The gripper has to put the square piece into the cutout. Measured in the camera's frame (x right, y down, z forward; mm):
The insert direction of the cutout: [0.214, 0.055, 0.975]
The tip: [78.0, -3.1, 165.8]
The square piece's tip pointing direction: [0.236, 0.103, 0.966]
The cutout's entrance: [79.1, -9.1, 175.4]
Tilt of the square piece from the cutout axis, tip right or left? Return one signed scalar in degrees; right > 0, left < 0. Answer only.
1.3
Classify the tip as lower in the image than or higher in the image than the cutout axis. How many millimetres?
lower, 6.5 mm
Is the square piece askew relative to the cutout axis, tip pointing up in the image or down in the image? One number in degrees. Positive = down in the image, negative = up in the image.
2.8
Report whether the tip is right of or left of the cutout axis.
right
